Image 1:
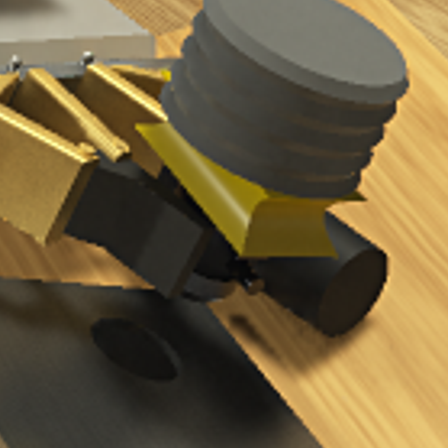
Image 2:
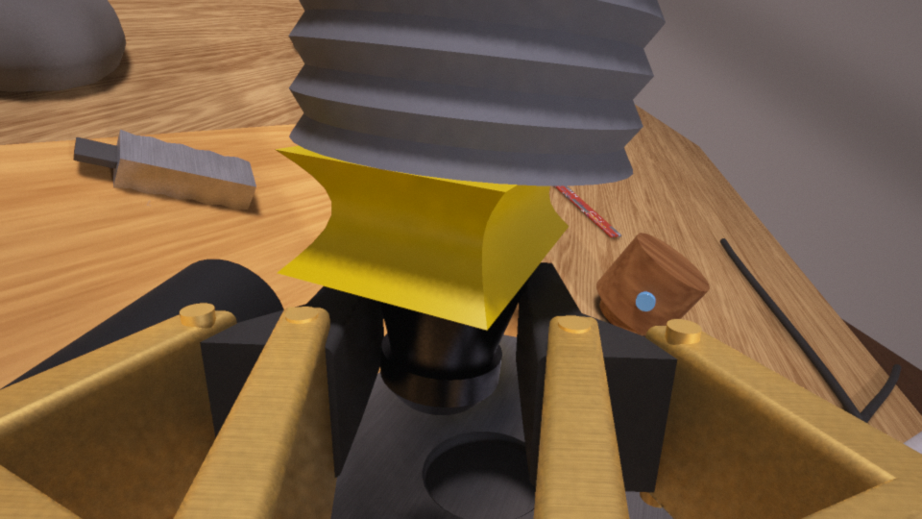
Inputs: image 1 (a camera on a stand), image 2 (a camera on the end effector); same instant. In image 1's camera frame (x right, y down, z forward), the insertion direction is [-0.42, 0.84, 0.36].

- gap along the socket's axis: 20.6 mm
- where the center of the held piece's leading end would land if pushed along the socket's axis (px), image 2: (437, 470)
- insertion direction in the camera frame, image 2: [-0.02, 0.94, 0.34]
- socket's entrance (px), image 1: (137, 349)
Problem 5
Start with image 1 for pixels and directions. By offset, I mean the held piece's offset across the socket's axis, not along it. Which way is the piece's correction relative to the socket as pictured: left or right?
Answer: Left
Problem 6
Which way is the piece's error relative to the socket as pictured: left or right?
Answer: Right
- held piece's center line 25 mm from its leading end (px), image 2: (449, 277)
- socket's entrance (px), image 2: (485, 471)
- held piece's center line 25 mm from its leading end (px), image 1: (225, 209)
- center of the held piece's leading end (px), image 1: (190, 283)
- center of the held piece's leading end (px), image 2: (438, 389)
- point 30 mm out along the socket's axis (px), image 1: (183, 260)
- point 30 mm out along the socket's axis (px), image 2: (490, 350)
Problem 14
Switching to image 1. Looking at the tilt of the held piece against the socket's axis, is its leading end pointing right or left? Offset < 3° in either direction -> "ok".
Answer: ok
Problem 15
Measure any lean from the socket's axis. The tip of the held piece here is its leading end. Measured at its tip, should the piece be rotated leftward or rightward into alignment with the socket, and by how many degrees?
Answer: Leftward, 2°
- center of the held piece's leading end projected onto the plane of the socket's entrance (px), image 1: (158, 342)
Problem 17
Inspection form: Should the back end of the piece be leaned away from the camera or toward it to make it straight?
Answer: The back end should be leaned 4° away from the camera.
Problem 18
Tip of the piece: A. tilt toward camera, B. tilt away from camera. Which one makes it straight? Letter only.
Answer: A
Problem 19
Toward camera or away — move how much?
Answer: 9.6 mm toward the camera.
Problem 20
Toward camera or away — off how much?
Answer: 9.6 mm away from the camera.
